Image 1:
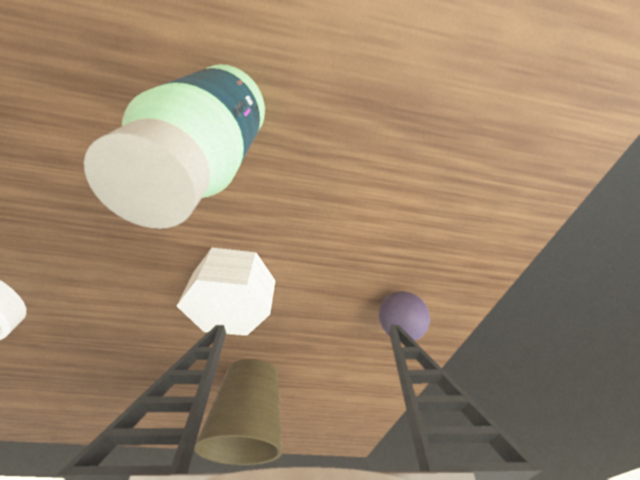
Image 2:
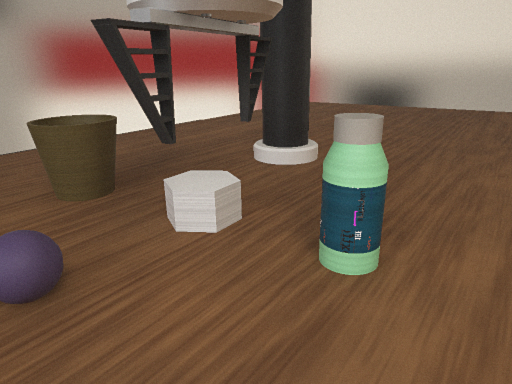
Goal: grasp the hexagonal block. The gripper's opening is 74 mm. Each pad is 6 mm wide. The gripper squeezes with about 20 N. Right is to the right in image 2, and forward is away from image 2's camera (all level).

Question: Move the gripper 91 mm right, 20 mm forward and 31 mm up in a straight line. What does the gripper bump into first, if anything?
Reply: Nothing
